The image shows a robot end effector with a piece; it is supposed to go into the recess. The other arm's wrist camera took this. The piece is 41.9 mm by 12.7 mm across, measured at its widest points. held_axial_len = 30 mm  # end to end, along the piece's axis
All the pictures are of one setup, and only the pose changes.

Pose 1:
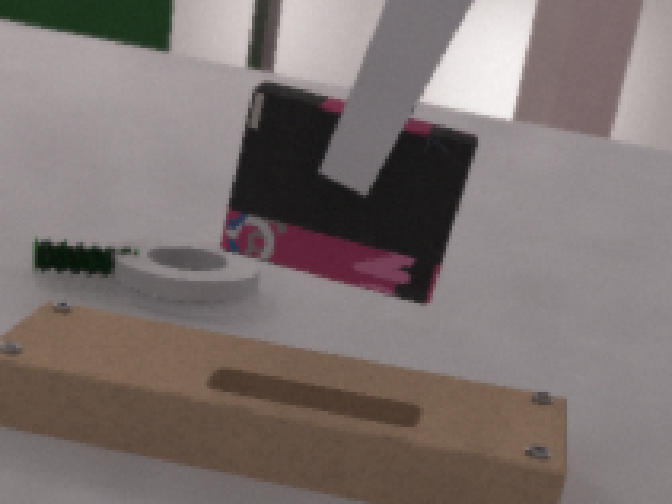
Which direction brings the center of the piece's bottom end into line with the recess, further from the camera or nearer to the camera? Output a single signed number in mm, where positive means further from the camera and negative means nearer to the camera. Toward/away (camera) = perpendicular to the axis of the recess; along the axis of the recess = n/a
-5.5
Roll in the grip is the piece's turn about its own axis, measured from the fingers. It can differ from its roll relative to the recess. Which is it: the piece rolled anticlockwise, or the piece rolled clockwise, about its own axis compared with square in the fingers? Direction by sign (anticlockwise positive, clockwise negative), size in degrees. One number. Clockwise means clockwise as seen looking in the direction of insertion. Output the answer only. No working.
0.1
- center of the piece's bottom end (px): (326, 269)

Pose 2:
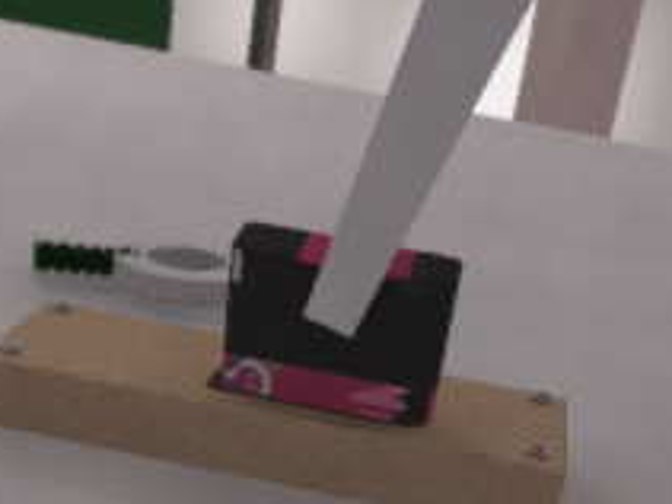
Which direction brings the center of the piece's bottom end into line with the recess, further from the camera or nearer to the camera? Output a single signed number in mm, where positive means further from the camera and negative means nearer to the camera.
0.8
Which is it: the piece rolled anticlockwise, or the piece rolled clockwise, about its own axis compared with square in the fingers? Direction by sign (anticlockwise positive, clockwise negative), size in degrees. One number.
0.0
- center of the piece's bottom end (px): (328, 392)

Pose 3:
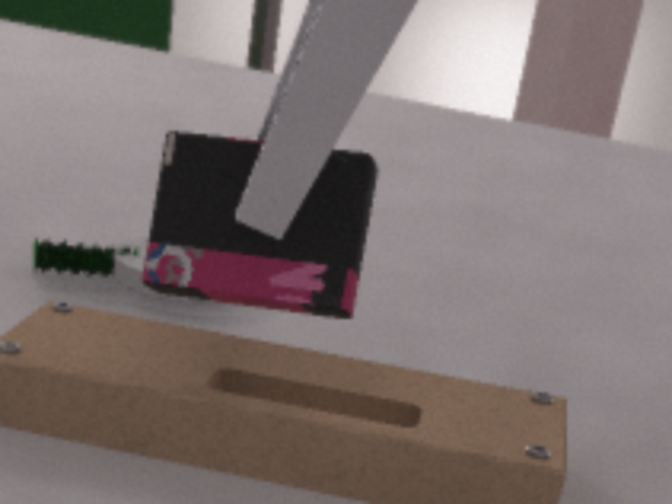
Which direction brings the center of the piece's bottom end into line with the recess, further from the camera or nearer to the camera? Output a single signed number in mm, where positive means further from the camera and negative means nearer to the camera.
-7.8
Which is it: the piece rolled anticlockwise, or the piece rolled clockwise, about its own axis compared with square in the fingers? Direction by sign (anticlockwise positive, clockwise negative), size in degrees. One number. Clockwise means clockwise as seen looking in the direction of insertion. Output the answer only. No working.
-14.1
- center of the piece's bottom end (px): (246, 301)

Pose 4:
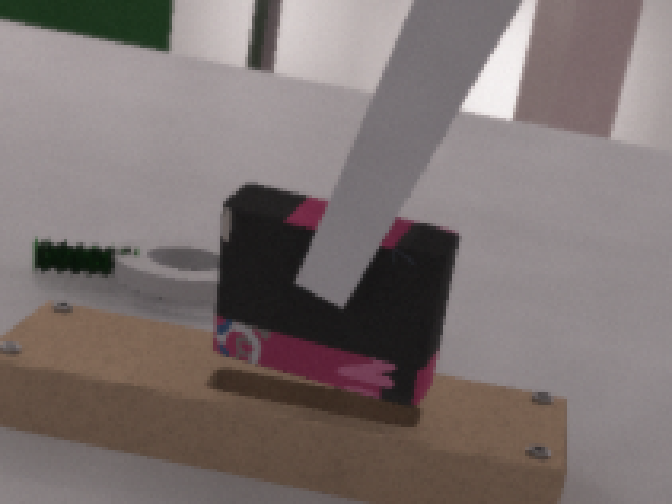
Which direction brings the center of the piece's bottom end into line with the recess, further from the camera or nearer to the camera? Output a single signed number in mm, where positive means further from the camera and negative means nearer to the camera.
6.2
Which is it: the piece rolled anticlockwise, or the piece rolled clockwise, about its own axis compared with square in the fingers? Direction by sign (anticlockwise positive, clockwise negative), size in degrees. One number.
-9.6
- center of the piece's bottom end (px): (321, 366)
